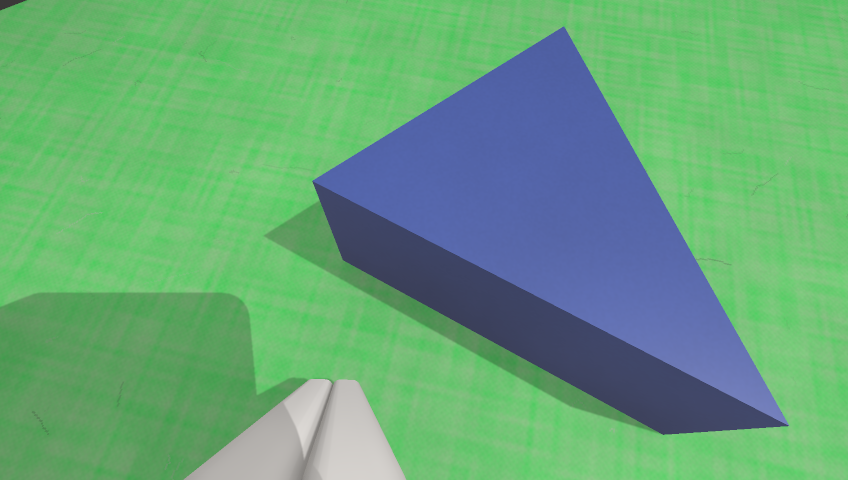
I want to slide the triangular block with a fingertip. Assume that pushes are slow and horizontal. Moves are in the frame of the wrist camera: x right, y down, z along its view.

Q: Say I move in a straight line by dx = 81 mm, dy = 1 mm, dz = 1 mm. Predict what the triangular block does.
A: It slides, and turns counterclockwise by about 10° (seen from above).

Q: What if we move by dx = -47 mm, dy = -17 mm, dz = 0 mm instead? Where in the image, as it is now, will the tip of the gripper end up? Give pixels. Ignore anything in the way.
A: (115, 317)
